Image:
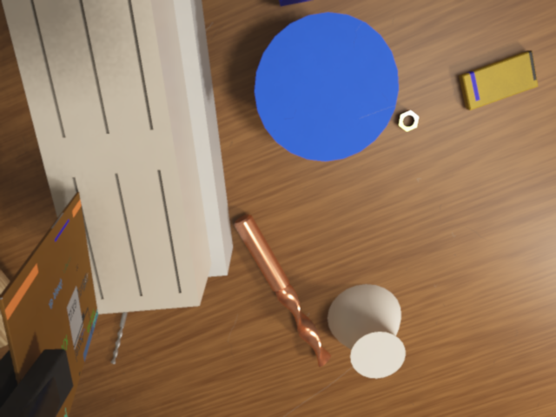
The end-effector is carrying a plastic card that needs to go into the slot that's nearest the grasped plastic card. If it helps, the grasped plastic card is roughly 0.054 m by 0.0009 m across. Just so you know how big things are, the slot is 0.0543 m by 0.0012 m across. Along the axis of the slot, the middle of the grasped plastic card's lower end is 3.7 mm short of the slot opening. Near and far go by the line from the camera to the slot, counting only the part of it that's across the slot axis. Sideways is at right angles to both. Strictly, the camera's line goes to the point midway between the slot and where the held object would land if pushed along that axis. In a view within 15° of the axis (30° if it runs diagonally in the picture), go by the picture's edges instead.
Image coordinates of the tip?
(88, 255)
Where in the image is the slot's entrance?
(88, 241)
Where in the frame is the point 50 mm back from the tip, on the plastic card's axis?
(59, 320)
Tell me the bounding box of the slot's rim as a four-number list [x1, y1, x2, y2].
[72, 179, 103, 297]
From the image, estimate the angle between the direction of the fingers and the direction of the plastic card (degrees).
12.2°
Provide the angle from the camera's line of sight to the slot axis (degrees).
31.2°
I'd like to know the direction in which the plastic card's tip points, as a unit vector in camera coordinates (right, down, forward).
[-0.22, -0.30, 0.93]
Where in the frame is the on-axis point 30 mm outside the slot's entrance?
(55, 274)
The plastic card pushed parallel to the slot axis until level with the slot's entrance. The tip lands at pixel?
(91, 252)
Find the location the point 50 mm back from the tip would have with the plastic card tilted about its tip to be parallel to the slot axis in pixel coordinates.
(24, 325)
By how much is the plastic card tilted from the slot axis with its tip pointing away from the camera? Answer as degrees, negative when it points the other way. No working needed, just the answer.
9.2
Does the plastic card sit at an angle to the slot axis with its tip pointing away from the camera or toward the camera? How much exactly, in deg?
away, 9.2°
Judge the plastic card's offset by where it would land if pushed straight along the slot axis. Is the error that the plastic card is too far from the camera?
Yes
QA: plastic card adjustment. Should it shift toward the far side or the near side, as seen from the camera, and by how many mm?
Near side, 3.1 mm
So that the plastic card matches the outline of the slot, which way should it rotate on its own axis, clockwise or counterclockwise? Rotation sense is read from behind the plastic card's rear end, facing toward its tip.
counterclockwise
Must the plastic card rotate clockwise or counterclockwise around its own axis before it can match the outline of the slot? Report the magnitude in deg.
counterclockwise, 4.0°
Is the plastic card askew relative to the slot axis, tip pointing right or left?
left
